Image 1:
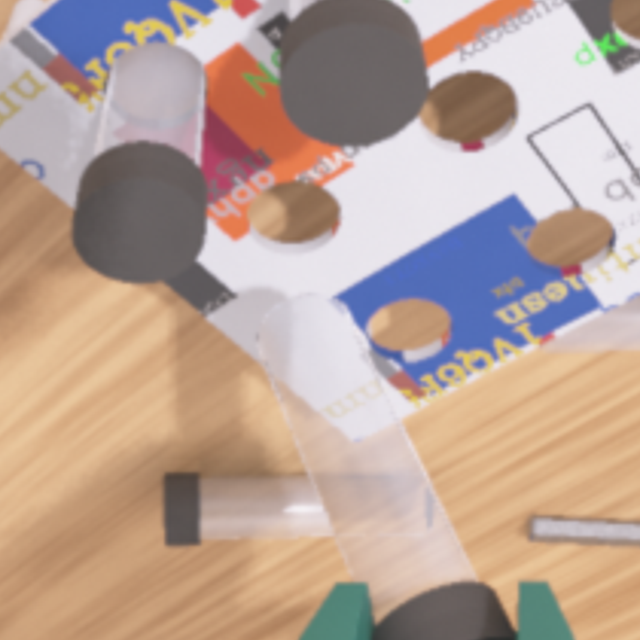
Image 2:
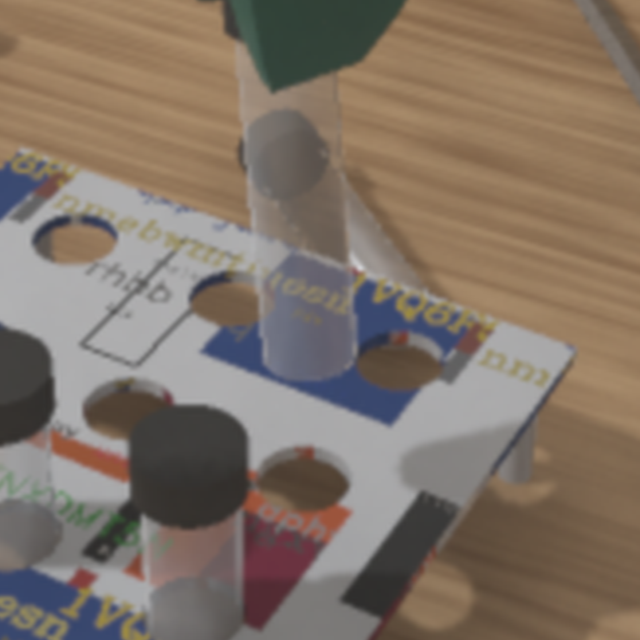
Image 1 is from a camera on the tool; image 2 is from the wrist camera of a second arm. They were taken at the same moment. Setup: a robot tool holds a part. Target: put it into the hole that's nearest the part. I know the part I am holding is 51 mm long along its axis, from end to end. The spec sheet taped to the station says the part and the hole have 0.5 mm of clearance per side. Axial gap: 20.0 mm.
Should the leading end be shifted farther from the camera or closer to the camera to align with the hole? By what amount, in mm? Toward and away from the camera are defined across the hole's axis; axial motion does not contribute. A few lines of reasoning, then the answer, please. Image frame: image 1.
Image 1: leading end at [300, 325], hole at [294, 218]
Image 2: leading end at [311, 362], hole at [303, 478]
Let g be the gap along the axis, d the offset away from image 1's camera, and s the offset to the right in image 1
s ≈ 0.2 mm
In image 1 it looks 13.1 mm out along the axis: 0.62 g + 0.79 d = 13.1
In image 2 it looks 0.7 mm across the axis (right is positive): 0.91 d - 0.42 s = 0.7
Solving: g = 20.0 mm, d = 0.9 mm
=> closer, 0.9 mm
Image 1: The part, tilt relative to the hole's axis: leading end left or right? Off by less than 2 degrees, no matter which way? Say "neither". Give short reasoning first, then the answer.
Leading end at [300, 325]
30 mm back along its center line: [384, 513]
If it were straight, that would be at [312, 521]
The difference has a component of 73.1 px right
At about 9.39 px/mm, that's 73.1 / 9.39 = 7.8 mm
Its tail end leans asin(7.8 / 30) = 15° that way, so its leading end points left
=> left
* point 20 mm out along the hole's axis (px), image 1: [298, 320]
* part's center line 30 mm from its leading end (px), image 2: [293, 140]
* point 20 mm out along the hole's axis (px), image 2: [305, 365]
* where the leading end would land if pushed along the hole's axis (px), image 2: [309, 475]
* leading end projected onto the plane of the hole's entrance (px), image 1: [296, 223]
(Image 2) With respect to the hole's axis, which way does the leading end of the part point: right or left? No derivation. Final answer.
right
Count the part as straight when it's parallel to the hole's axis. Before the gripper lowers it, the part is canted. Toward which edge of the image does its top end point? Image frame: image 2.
Left
